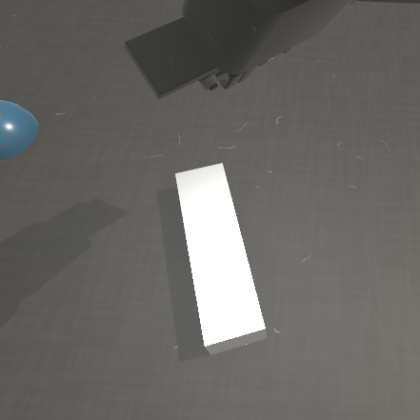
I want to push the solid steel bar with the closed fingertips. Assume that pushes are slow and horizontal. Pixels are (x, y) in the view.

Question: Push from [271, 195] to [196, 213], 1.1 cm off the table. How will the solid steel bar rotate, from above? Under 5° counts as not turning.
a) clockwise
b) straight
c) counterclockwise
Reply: c
